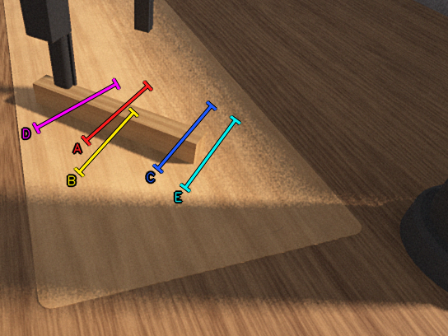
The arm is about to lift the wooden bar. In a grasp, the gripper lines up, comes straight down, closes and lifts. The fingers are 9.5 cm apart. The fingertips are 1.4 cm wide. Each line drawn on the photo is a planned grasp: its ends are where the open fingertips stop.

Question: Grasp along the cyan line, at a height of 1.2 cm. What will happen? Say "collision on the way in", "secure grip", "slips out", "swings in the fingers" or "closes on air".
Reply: closes on air
